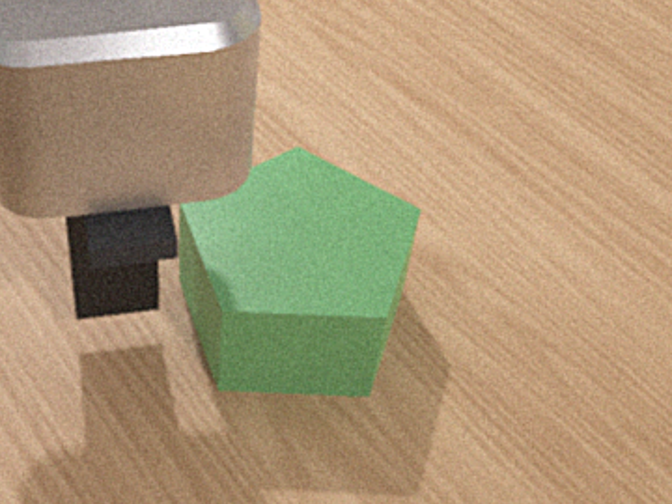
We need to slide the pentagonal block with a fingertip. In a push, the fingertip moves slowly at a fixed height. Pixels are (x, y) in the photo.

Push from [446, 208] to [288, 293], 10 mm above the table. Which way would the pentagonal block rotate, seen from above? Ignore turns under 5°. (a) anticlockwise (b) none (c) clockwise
b
